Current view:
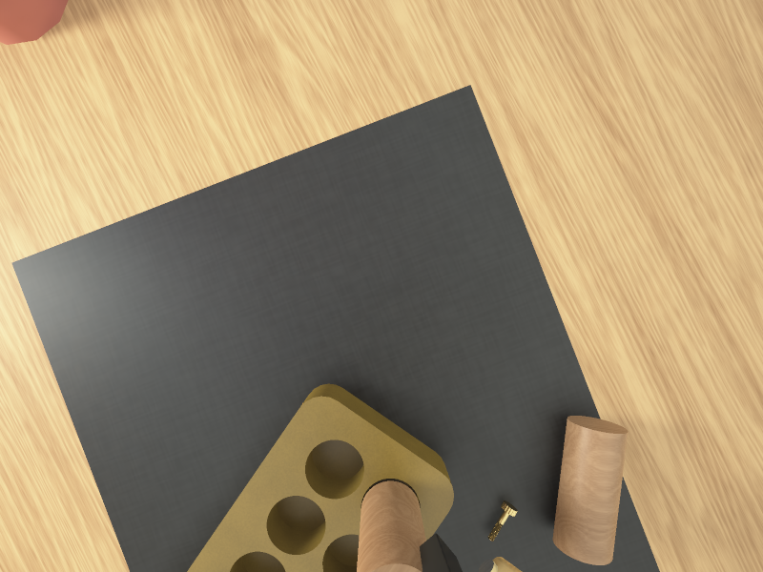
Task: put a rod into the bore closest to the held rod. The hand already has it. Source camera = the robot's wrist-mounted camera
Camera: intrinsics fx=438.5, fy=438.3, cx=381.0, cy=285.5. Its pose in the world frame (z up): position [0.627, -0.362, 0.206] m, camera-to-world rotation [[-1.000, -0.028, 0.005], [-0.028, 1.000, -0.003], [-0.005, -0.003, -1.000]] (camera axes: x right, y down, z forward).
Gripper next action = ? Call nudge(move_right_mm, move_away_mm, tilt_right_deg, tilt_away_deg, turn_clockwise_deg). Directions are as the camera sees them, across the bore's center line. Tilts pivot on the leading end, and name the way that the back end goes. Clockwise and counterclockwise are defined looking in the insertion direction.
nudge(0.1, 0.0, -1, 1, 0)
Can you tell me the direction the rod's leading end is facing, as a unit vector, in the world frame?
[0.01, 0.01, -1.00]
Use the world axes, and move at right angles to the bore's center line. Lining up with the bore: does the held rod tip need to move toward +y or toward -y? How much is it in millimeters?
0.0 mm
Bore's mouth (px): (390, 508)
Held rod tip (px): (390, 510)
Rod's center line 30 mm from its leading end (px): (393, 554)
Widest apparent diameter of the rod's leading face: 59 px
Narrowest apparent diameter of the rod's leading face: 58 px
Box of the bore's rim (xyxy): [361, 478, 420, 537]
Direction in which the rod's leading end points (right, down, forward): [-0.01, 0.01, 1.00]
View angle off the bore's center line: 27 degrees
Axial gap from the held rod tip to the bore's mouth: 1.9 mm
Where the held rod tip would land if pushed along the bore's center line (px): (390, 508)
